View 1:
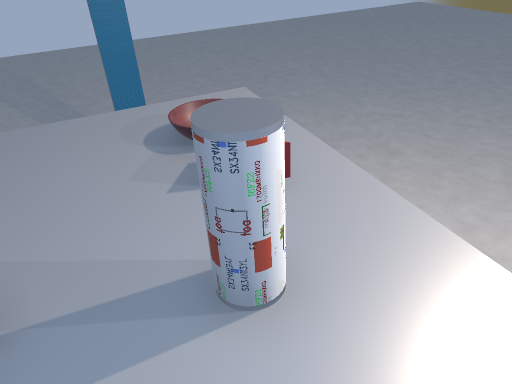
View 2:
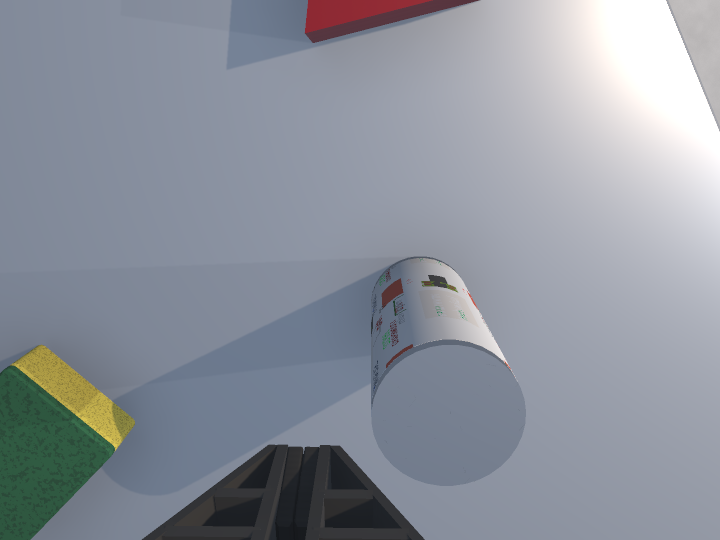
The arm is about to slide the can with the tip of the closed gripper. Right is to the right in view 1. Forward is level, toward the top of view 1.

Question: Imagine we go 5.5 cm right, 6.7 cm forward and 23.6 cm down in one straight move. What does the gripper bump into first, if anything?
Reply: Nothing
